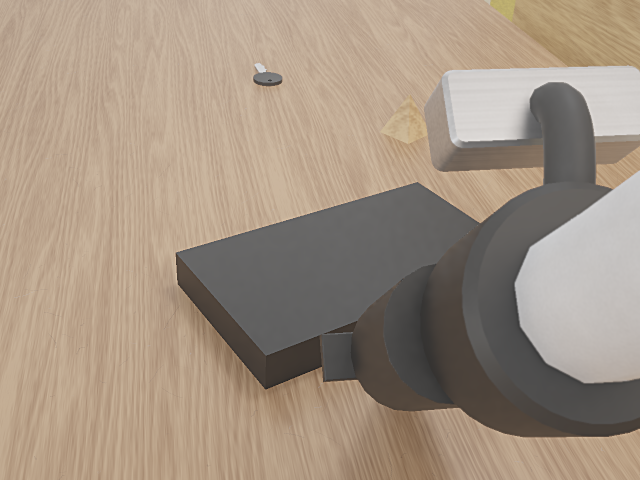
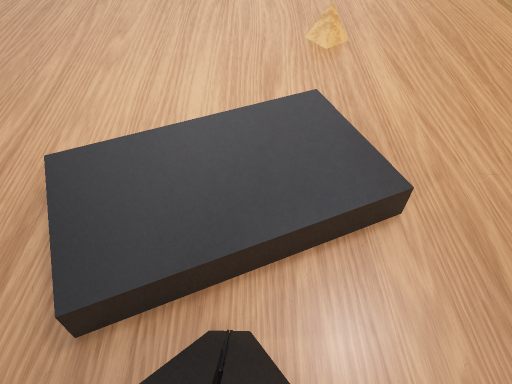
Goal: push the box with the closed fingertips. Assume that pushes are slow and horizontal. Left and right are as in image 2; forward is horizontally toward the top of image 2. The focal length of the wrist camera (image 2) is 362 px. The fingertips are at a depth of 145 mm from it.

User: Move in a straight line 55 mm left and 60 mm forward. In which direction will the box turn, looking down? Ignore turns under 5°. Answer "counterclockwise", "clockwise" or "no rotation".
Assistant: clockwise

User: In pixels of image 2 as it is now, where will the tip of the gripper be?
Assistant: [128, 221]
